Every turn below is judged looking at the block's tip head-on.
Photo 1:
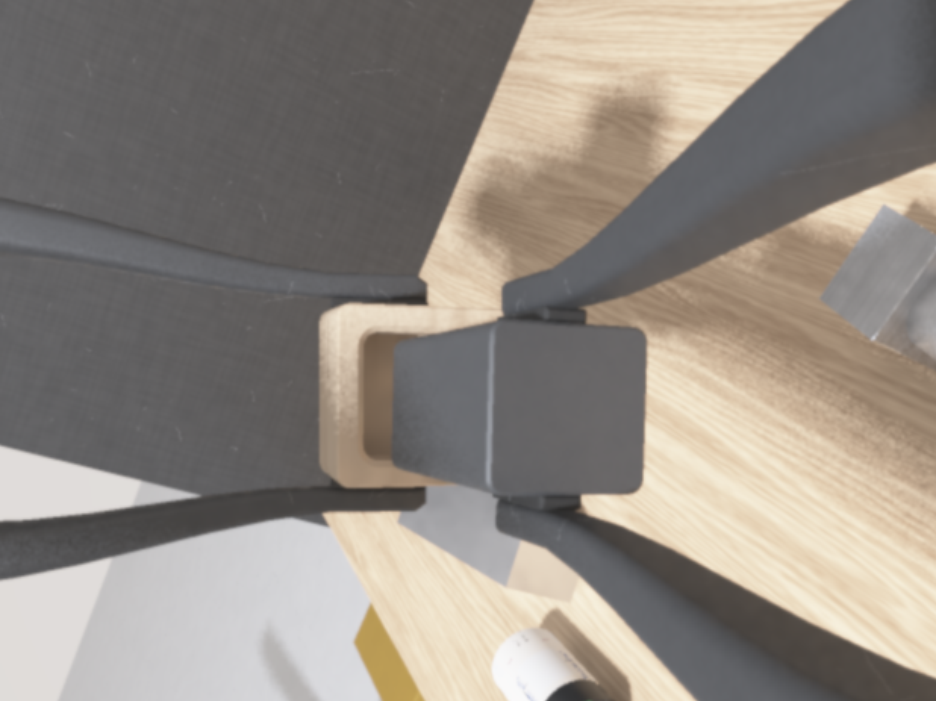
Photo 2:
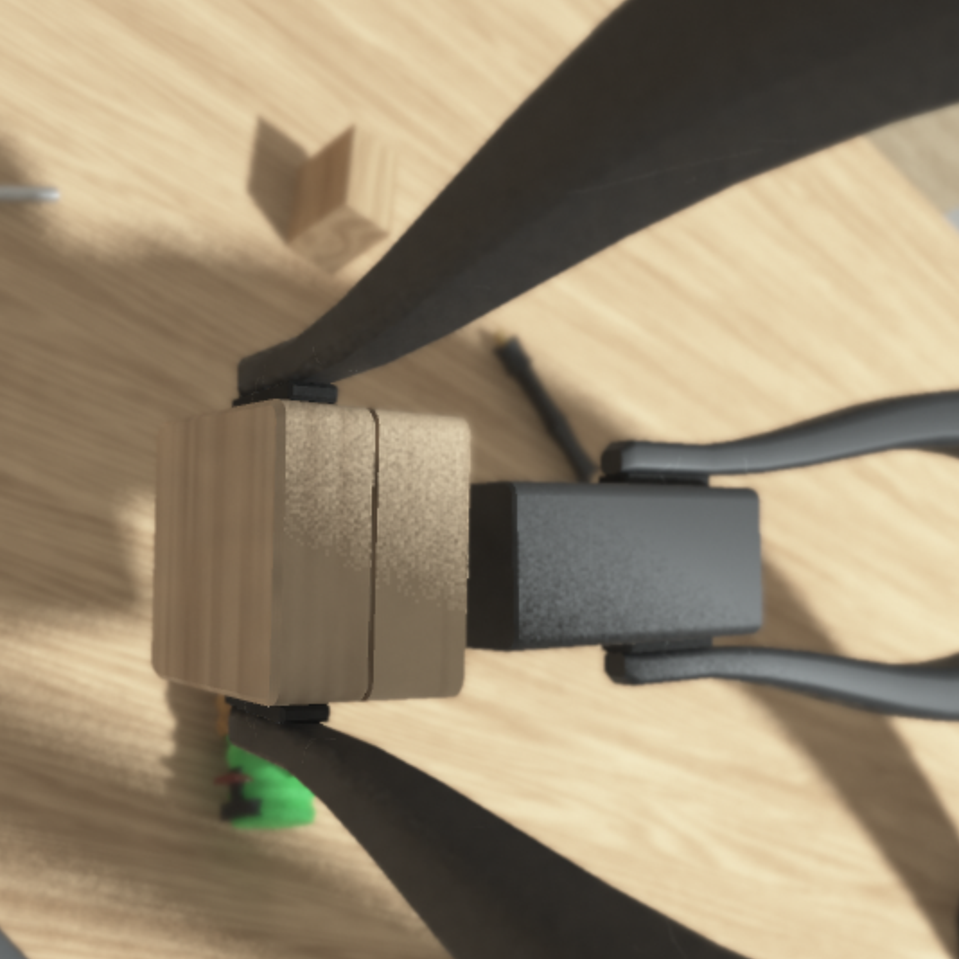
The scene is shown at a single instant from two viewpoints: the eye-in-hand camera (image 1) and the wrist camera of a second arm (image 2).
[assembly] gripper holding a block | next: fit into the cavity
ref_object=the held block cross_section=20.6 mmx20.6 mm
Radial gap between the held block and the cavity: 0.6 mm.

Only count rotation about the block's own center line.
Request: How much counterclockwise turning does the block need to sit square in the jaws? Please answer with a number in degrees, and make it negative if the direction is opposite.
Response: 0
